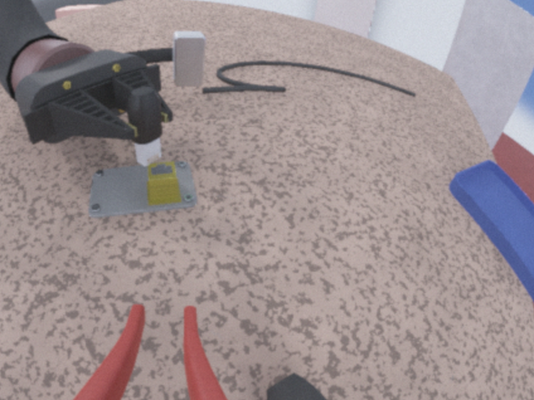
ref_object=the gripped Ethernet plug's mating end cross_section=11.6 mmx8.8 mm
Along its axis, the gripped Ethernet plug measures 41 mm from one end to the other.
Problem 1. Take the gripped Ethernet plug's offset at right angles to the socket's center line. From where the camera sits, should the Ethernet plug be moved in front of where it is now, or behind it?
behind
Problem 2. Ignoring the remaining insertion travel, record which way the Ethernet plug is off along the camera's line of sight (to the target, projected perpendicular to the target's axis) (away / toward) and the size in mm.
Toward, 4 mm
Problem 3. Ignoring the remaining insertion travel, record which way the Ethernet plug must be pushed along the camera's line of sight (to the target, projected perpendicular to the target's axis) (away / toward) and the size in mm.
Away, 4 mm
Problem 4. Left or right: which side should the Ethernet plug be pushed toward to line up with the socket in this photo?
right
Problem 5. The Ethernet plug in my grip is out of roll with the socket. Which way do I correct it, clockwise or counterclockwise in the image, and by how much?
Clockwise, by 39°.
